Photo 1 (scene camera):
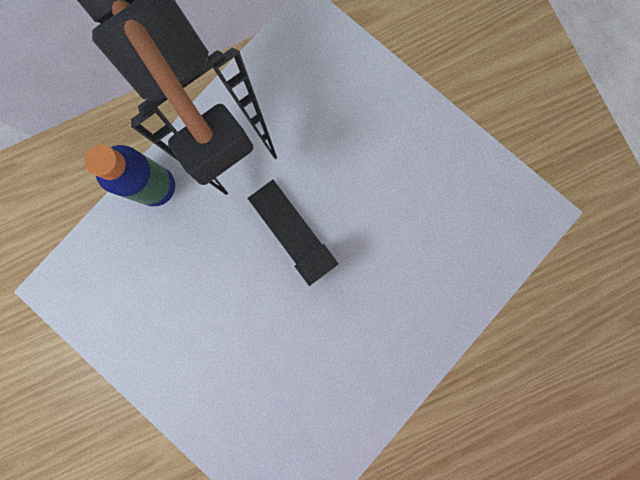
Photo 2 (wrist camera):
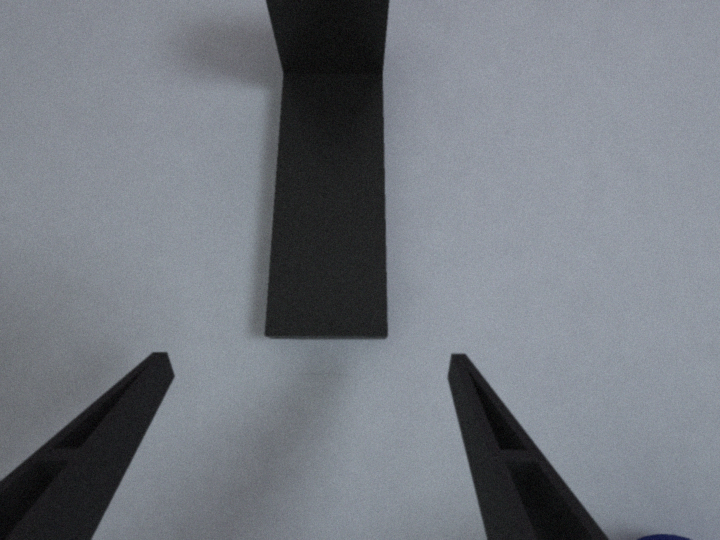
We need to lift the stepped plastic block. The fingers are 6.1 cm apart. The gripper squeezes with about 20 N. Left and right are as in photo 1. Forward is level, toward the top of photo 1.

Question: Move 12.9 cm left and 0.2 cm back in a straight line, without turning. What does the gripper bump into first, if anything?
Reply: The bottle
